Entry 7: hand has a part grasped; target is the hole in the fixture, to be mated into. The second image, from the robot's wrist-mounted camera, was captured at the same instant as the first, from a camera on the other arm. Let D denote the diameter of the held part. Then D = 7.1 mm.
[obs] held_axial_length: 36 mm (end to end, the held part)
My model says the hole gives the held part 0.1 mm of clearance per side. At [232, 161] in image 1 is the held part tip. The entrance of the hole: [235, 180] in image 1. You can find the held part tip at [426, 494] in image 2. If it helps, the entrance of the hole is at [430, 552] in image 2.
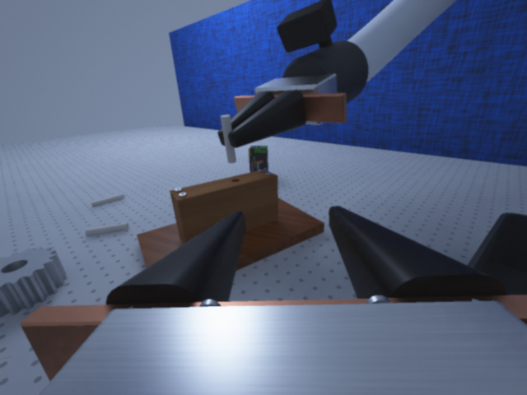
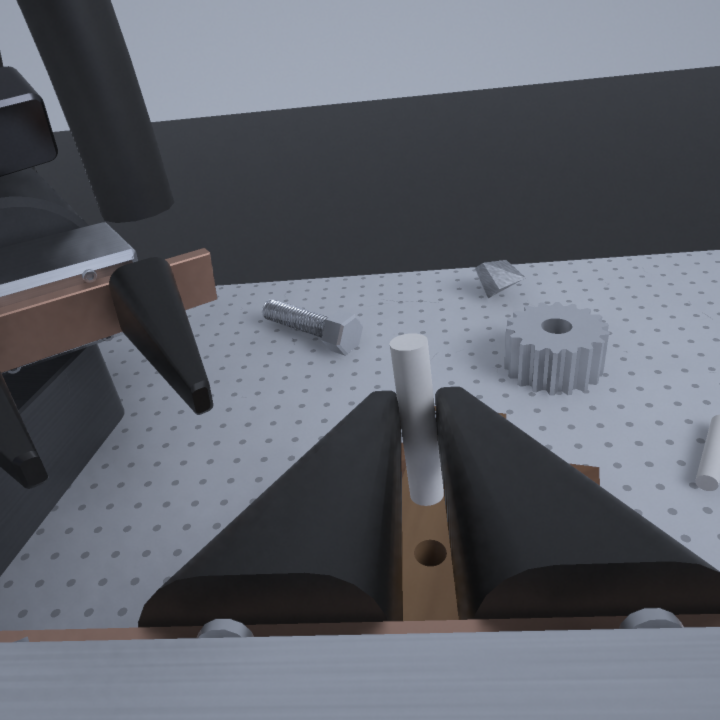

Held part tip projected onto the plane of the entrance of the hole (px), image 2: [429, 546]
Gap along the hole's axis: 16.8 mm

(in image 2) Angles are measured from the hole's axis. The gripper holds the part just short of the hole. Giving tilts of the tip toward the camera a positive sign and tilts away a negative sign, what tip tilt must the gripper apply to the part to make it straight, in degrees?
-6°

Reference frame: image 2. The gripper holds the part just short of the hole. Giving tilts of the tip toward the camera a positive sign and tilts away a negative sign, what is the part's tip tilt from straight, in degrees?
+6°
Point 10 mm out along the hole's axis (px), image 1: [234, 169]
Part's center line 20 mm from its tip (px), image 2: [417, 415]
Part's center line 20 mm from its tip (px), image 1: [228, 137]

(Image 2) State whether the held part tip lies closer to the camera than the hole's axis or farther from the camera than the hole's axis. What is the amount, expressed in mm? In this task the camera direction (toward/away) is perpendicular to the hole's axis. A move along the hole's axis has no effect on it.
1.8 mm farther

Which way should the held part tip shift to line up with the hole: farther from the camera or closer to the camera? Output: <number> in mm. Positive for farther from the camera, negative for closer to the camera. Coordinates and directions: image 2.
-1.8
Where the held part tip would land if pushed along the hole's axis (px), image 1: [234, 181]

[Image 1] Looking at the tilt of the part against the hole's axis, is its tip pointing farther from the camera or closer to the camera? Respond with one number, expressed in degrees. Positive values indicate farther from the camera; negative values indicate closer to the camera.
6
